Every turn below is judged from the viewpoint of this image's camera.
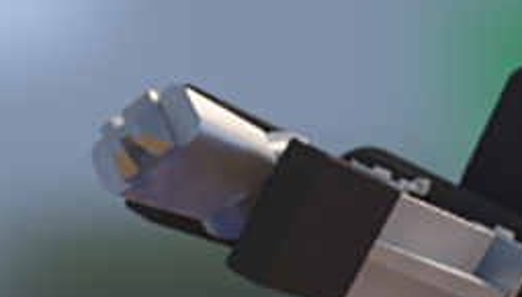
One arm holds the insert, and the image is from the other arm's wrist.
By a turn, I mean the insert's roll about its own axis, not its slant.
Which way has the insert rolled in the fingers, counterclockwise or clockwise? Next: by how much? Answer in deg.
Clockwise, 32°
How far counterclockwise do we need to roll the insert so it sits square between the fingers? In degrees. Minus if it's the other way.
32
